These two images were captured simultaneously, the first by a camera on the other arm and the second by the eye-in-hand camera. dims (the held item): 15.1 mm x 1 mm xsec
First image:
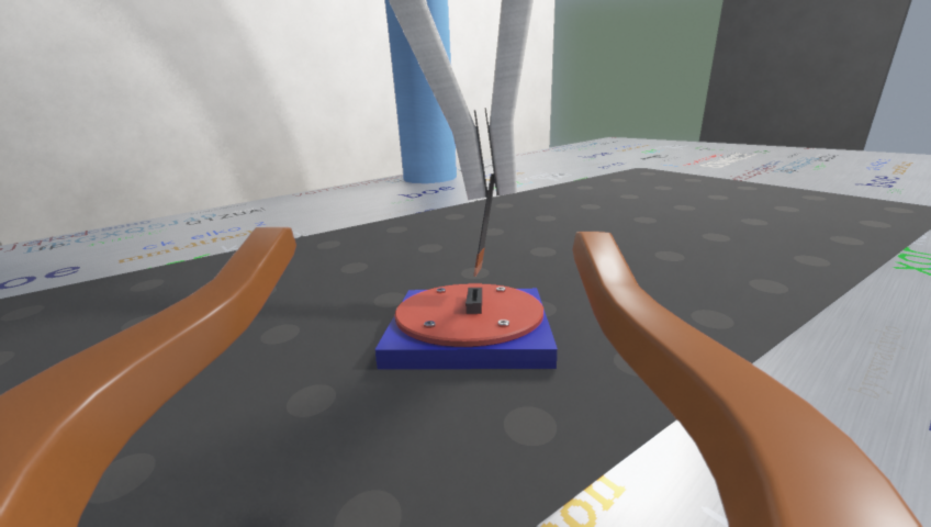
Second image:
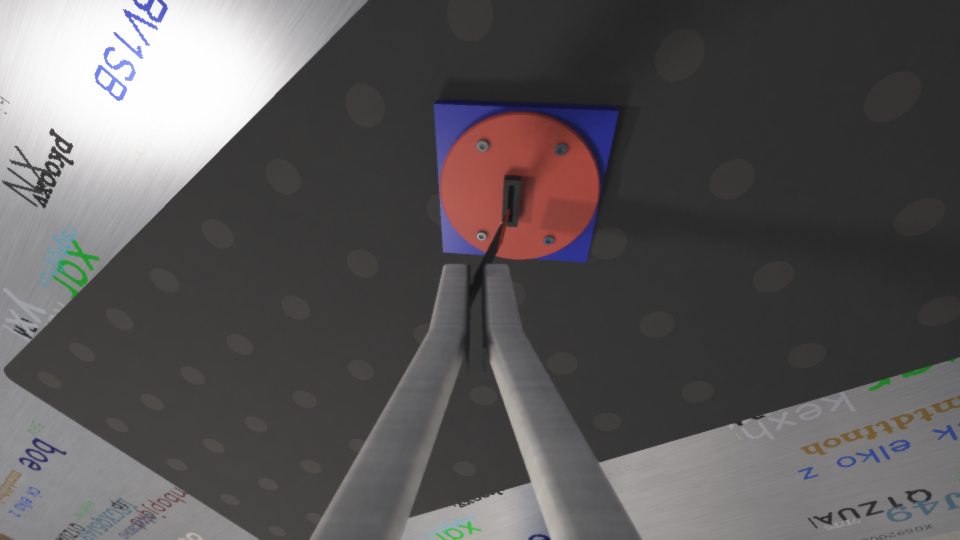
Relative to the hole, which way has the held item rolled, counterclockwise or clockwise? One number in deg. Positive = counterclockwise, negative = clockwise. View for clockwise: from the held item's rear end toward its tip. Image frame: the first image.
-9
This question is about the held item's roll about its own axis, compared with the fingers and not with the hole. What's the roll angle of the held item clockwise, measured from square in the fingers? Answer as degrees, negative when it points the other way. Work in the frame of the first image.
9
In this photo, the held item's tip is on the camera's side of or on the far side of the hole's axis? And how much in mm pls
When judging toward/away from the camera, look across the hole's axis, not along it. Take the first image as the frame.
far side, 4.7 mm
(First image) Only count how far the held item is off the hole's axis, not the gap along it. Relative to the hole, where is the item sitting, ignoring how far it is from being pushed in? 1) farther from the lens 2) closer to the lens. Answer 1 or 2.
1
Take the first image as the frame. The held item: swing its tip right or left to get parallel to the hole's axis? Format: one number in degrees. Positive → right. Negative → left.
10
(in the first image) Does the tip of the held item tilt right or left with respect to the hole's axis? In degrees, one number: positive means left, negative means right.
10
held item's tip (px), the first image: [477, 271]
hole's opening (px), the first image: [474, 294]
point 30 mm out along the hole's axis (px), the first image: [472, 228]
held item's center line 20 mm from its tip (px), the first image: [484, 228]
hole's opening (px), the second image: [510, 204]
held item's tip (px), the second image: [505, 226]
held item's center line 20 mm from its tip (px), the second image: [491, 253]
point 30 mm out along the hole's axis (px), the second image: [506, 245]
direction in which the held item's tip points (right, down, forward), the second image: [0.29, -0.58, 0.76]
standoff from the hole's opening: 9.2 mm
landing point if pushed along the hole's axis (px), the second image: [506, 214]
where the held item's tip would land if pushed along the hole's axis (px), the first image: [478, 291]
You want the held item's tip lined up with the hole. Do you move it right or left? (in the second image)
right
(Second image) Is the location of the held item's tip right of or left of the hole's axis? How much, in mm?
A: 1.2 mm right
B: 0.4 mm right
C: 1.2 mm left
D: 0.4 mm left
C
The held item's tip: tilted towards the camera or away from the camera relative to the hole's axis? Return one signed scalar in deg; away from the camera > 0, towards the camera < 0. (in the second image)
-1
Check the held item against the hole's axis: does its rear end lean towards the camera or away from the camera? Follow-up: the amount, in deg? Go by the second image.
away, 1 degree
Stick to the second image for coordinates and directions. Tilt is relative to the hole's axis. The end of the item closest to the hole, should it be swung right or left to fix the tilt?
It should be swung left.
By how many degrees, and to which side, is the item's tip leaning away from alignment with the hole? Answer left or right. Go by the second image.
10 degrees, right
